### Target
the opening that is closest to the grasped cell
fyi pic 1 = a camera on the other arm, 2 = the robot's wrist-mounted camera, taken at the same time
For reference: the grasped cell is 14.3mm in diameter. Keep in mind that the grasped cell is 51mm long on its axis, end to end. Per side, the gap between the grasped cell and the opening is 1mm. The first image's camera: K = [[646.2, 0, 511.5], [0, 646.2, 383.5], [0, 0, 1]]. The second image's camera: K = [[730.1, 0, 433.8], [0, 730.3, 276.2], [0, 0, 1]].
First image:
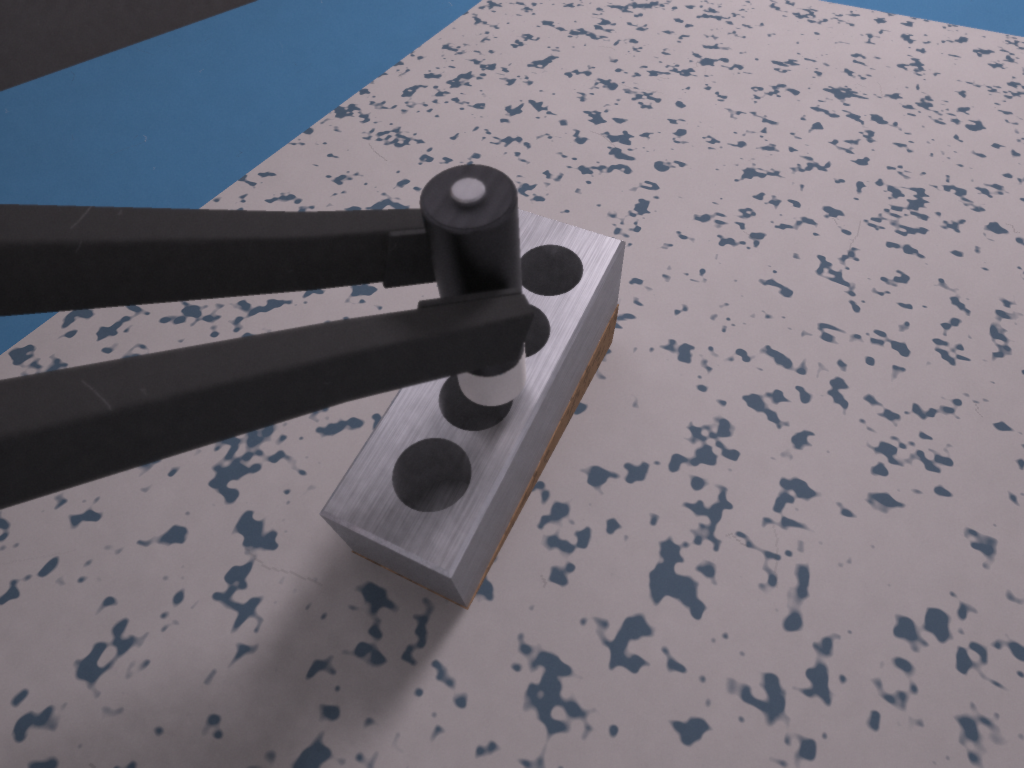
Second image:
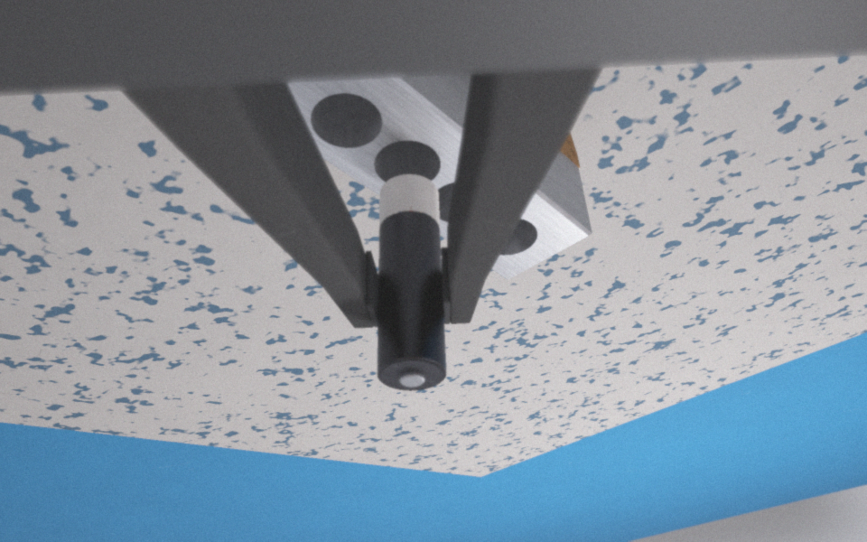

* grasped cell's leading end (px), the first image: [492, 377]
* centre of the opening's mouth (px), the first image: [475, 397]
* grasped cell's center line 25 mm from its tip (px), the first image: [482, 303]
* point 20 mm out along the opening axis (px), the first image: [464, 345]
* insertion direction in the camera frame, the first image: [0.06, 0.51, 0.86]
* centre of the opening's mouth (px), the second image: [407, 165]
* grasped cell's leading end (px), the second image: [409, 193]
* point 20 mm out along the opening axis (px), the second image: [408, 227]
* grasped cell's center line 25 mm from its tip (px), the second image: [410, 276]
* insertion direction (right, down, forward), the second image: [-0.03, -0.80, 0.60]
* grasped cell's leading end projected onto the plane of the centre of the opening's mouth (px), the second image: [408, 177]
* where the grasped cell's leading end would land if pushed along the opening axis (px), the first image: [494, 390]
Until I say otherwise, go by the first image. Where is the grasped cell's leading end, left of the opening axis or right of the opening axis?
right
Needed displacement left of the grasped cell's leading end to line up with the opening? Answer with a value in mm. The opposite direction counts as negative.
4.3
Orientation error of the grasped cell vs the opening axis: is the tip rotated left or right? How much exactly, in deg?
0.9° left
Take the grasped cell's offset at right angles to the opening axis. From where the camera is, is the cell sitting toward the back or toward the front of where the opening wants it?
back
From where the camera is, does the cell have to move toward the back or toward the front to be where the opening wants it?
front
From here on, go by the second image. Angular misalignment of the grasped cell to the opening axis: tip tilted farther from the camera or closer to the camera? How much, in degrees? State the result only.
0.9° closer
